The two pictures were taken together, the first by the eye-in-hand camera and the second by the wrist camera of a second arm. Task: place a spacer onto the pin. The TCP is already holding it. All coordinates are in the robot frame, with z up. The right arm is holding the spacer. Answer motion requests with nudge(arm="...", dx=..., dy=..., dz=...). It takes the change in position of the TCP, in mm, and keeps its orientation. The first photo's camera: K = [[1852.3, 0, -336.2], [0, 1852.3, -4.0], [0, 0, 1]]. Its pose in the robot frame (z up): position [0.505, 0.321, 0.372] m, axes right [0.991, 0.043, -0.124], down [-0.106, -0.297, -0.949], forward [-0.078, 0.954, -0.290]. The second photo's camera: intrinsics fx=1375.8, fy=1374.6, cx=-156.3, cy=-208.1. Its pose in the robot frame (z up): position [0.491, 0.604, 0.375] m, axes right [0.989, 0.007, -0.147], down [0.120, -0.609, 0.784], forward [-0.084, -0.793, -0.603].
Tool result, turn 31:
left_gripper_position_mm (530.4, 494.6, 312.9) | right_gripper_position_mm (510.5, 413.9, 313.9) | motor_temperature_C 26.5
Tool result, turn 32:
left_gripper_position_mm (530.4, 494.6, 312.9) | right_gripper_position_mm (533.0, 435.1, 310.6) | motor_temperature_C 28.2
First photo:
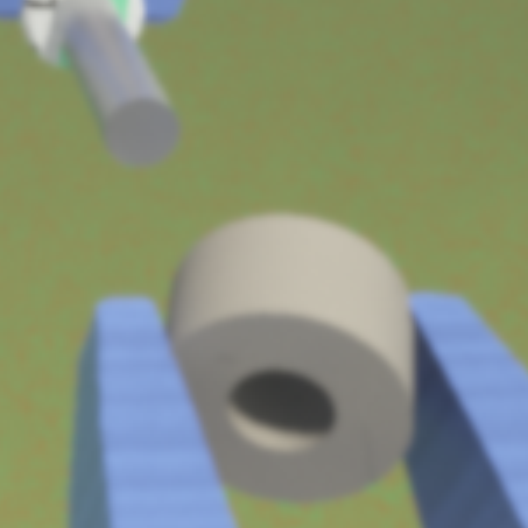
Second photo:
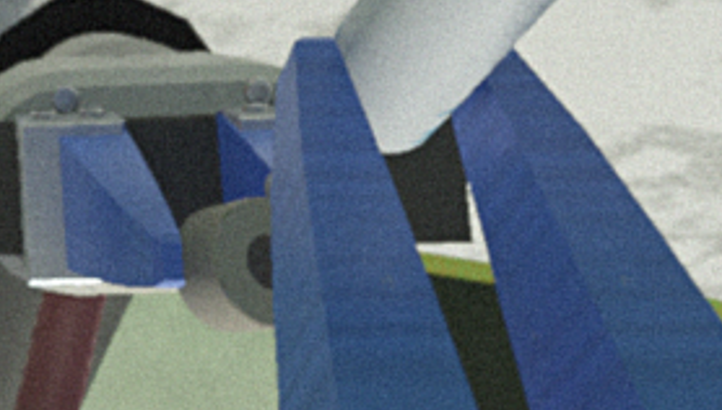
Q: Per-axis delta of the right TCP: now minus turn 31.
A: (22.5, 21.2, -3.3)

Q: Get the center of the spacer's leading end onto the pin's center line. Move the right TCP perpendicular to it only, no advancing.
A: nudge(arm="right", dx=-4.3, dy=-0.1, dz=1.2)
